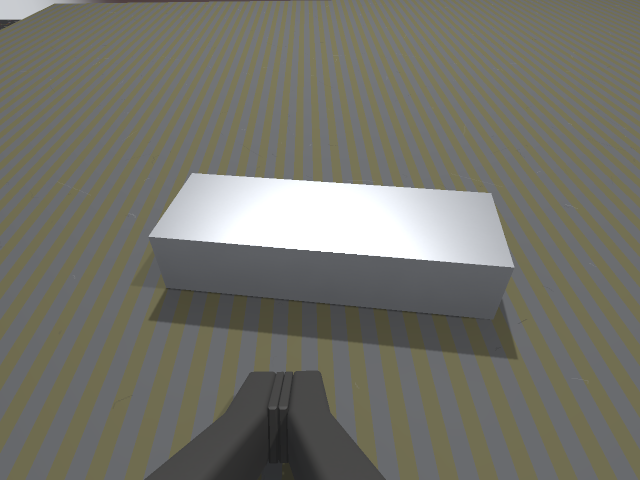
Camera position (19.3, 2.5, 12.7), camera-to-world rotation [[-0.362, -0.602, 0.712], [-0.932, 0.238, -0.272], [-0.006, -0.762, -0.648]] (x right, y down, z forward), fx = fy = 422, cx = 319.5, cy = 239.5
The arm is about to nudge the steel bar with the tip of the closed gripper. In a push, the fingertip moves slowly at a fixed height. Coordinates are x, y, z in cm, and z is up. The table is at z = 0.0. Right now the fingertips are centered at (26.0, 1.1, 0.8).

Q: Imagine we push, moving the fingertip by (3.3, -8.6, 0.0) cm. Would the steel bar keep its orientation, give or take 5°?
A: No.
